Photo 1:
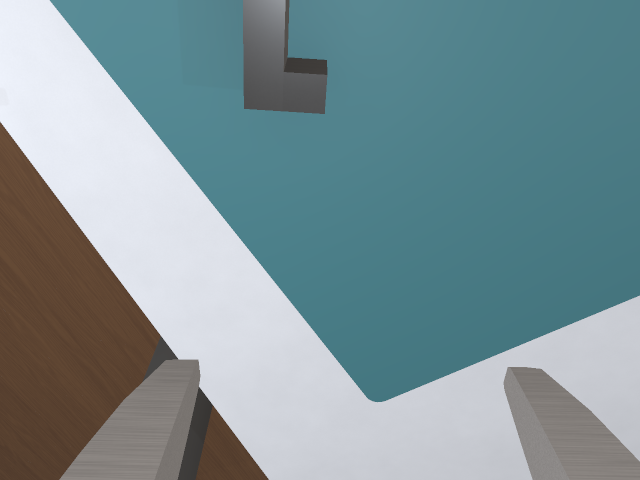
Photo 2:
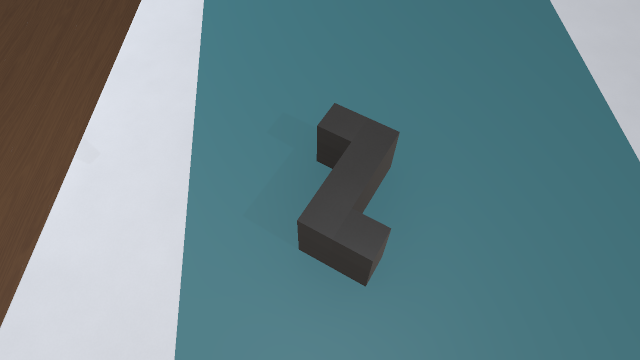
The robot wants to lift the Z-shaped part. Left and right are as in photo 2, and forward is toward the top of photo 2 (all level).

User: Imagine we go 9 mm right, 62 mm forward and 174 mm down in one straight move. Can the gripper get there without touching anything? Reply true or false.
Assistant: true
